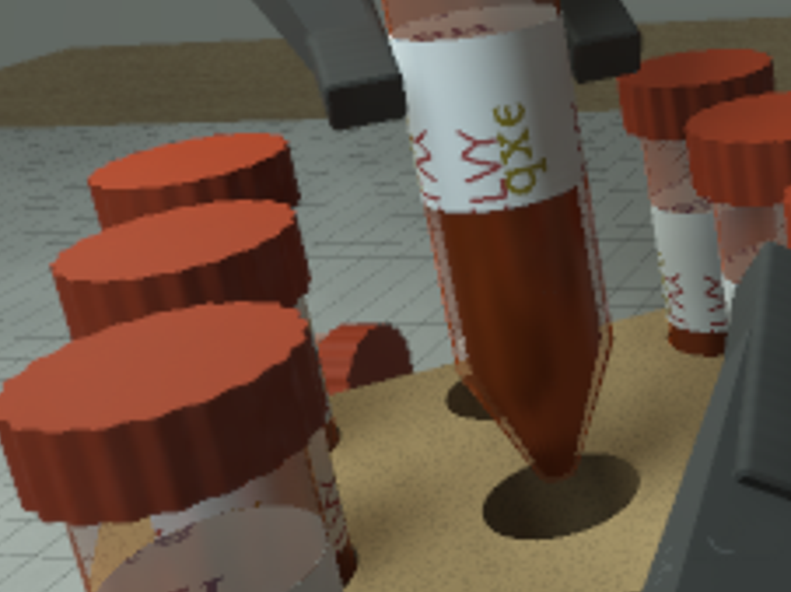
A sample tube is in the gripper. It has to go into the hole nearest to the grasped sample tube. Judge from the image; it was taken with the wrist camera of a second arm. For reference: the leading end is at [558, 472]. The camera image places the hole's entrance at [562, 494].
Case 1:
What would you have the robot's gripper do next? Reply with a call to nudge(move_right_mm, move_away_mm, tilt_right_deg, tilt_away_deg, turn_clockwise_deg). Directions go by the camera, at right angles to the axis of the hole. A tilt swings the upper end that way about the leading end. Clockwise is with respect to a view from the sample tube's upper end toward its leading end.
nudge(0.0, -0.1, 0, 0, 0)
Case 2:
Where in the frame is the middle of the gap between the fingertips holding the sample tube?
[493, 80]
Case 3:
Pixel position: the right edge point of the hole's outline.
[639, 475]
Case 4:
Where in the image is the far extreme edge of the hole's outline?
[555, 456]
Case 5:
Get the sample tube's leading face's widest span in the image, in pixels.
39
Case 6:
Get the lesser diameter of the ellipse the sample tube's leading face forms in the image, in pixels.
18
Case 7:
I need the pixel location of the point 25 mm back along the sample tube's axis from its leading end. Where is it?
[533, 335]
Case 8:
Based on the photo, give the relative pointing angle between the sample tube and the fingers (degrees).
64
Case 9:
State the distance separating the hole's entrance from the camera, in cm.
22.6 cm
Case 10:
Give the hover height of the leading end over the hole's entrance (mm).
4
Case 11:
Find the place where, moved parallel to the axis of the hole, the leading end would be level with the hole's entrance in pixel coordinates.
[561, 493]
